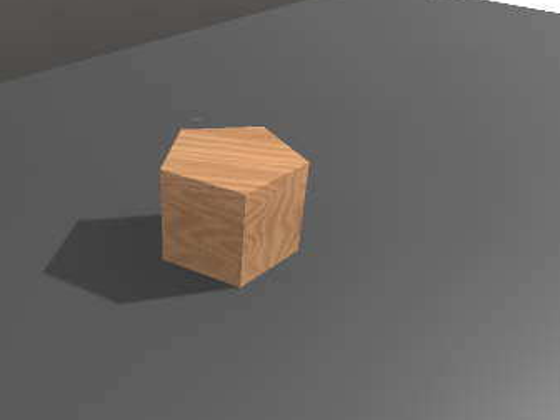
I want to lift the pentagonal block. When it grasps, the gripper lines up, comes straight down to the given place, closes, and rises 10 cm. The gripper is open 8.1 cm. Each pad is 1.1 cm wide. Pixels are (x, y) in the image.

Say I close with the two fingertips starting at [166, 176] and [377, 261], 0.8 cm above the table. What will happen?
It's held firmly, and lifts cleanly.
